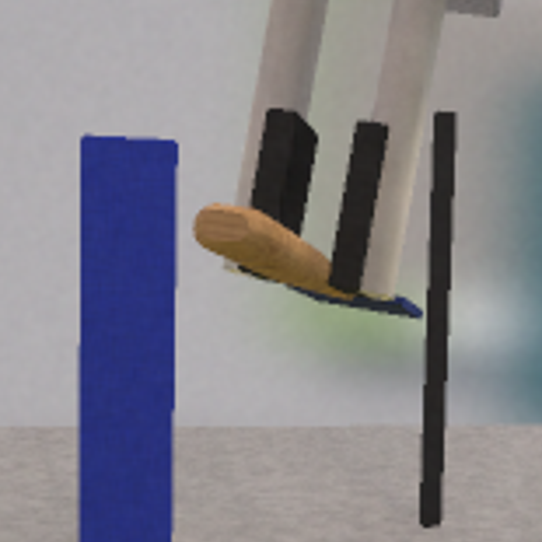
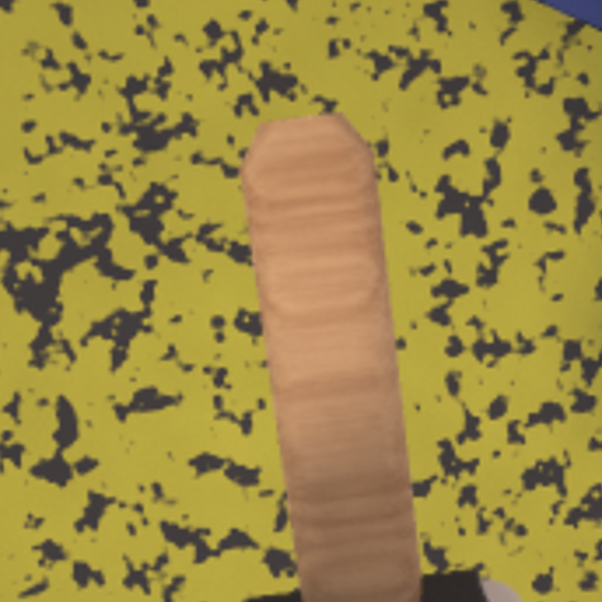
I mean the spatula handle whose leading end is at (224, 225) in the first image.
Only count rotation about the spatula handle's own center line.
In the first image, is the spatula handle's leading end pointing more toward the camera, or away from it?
toward
